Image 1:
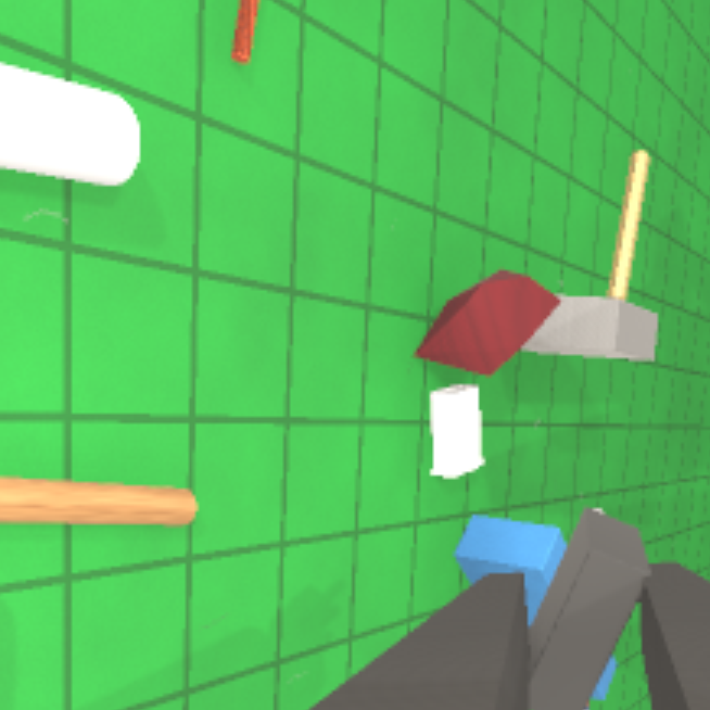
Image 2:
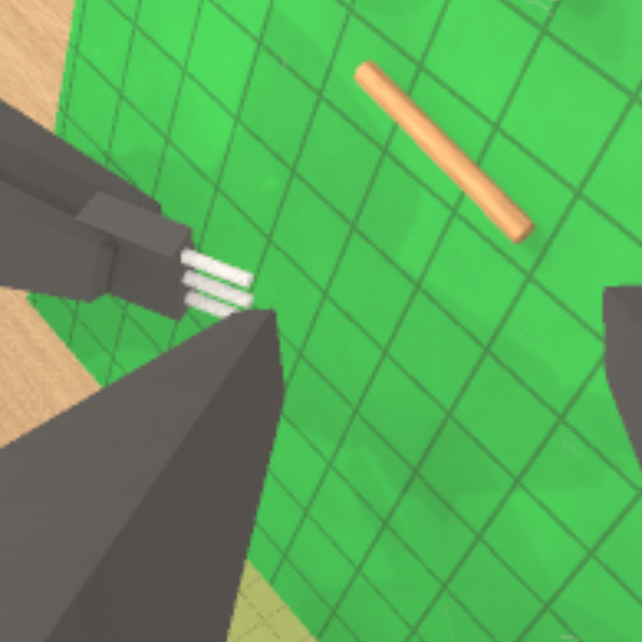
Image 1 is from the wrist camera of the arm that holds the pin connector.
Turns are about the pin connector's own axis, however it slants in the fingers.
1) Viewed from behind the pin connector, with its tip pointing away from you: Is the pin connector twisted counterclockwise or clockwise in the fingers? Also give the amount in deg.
Clockwise, 27°
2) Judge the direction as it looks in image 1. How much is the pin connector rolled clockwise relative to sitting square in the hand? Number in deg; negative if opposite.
27
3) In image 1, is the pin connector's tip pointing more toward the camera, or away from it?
Away
